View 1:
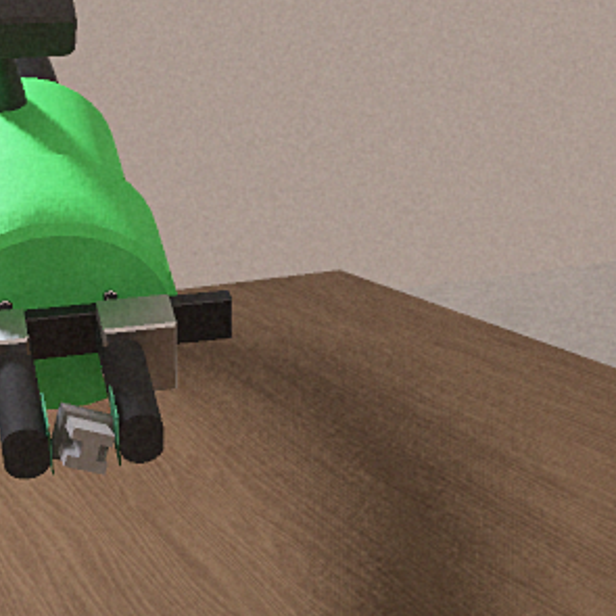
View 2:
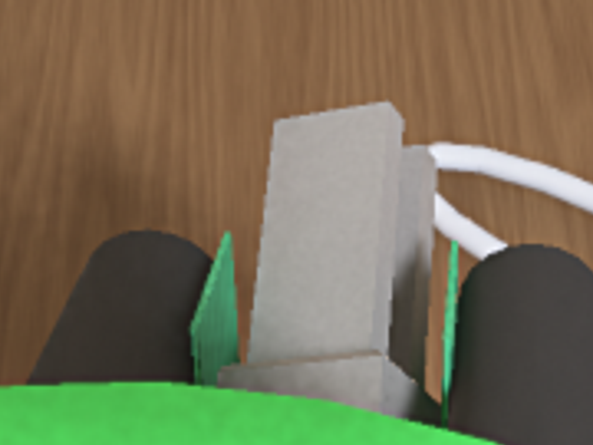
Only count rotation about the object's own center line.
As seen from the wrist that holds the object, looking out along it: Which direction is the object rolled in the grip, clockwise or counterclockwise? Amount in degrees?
21° counterclockwise
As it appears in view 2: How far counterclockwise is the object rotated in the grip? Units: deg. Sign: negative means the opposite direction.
21
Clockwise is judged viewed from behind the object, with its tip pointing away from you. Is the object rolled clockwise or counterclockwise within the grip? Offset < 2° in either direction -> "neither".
counterclockwise
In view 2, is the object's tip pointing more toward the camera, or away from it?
away
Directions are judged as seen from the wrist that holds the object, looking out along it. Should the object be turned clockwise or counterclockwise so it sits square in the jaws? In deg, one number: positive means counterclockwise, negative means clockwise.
-21
